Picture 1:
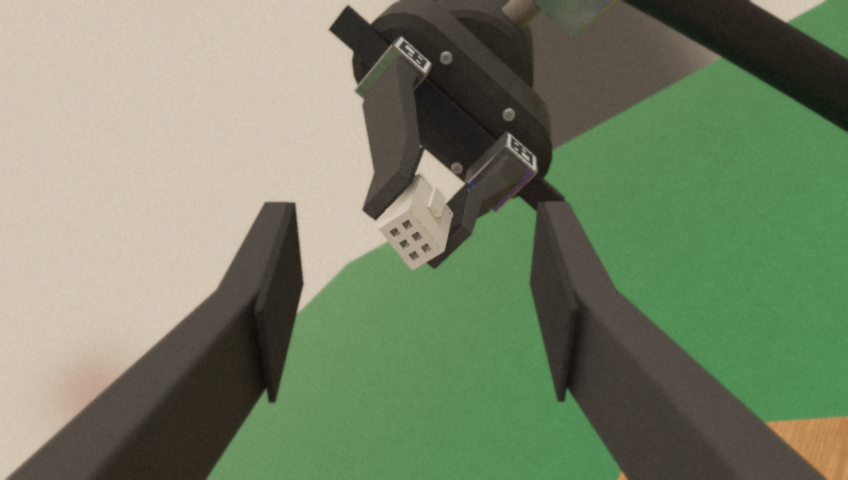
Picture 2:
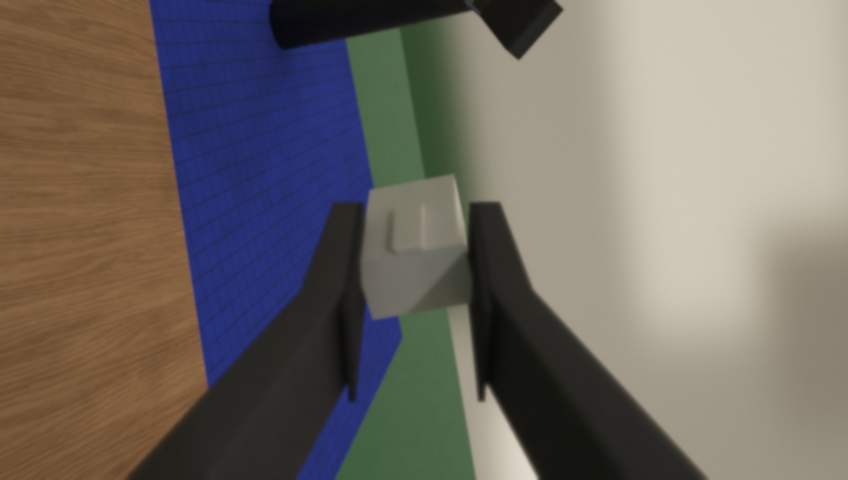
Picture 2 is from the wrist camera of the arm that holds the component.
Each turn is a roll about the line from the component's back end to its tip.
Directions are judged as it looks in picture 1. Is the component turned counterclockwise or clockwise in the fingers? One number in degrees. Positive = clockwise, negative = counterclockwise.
12
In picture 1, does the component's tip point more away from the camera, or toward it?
toward
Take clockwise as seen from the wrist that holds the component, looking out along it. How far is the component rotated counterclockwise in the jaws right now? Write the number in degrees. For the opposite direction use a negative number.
12
